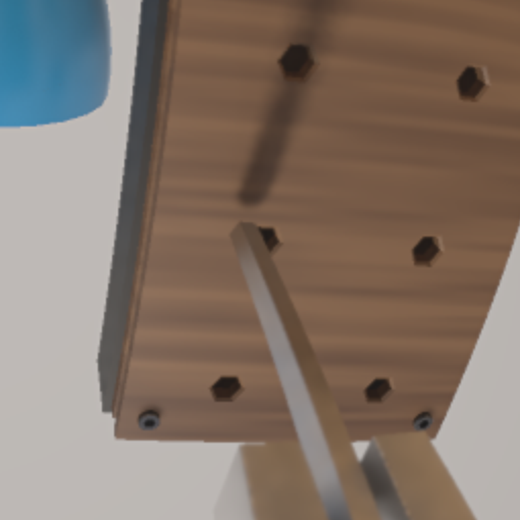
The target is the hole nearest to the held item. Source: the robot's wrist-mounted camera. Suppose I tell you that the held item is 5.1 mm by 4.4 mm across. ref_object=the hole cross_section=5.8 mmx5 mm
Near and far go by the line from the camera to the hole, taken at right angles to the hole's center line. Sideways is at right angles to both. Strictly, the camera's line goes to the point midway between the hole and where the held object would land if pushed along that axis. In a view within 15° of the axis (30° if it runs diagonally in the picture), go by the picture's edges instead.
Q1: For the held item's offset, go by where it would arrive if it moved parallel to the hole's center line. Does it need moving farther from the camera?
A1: Yes.

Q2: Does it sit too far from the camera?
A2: No.

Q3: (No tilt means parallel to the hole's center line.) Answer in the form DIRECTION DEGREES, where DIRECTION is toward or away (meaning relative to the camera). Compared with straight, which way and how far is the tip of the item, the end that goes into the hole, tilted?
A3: away 10

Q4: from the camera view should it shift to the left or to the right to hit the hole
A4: to the right
